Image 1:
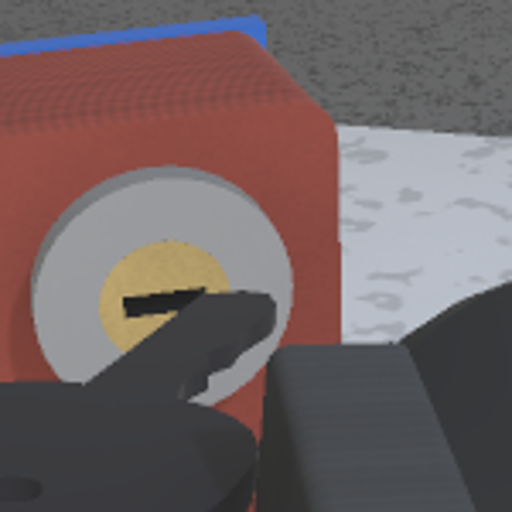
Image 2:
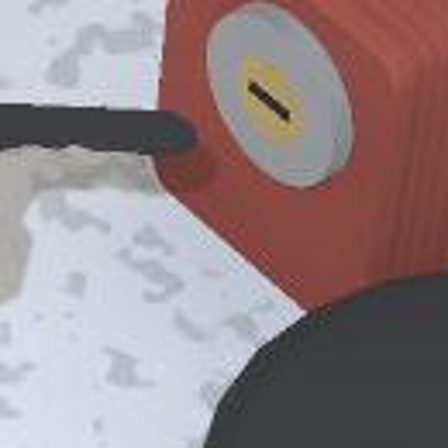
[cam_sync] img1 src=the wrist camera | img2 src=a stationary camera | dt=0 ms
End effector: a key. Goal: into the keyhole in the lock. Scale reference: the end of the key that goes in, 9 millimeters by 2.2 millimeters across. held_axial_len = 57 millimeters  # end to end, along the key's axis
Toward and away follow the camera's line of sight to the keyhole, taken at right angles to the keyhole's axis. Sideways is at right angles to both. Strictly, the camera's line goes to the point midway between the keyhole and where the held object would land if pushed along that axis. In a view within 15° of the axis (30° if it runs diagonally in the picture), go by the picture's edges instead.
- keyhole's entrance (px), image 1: [165, 302]
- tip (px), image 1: [255, 302]
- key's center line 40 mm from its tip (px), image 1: [86, 449]
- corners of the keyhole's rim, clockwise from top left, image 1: [122, 297], [205, 286], [206, 307], [124, 318]
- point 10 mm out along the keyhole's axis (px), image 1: [181, 342]
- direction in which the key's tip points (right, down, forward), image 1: [0.46, -0.13, 0.88]
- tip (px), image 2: [194, 137]
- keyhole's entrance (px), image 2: [269, 100]
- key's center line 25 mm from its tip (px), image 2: [35, 130]
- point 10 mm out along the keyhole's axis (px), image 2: [220, 128]
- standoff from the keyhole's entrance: 21 mm
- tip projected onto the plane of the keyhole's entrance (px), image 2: [298, 78]
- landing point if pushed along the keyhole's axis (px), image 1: [210, 223]
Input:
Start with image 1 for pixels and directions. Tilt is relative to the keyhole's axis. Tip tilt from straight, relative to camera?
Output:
22.0° away from the camera.
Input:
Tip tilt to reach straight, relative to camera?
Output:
22.0° toward the camera.
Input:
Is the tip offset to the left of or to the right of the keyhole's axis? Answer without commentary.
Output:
right
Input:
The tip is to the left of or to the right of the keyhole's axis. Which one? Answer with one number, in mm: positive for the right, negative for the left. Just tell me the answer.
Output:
8
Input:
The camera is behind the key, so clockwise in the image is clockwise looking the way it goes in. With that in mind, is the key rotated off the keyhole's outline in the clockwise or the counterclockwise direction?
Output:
It's rotated off in the clockwise direction.
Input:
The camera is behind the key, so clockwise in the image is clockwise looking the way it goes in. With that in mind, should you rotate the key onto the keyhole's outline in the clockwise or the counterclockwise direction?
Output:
Rotate it in the counterclockwise direction.
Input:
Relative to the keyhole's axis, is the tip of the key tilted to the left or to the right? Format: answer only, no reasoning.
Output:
right
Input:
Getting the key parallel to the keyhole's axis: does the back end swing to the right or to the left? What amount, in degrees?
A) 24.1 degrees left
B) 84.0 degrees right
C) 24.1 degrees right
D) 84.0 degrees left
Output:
C
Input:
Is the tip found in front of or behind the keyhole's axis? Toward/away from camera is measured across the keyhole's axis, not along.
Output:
in front
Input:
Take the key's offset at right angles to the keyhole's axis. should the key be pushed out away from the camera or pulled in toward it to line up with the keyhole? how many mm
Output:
pushed out away from the camera, 6 mm
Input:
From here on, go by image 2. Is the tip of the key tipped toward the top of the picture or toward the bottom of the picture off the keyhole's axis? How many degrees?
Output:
down, 30.6 degrees
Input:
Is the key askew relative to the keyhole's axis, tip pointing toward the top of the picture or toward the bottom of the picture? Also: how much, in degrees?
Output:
down, 30.6 degrees
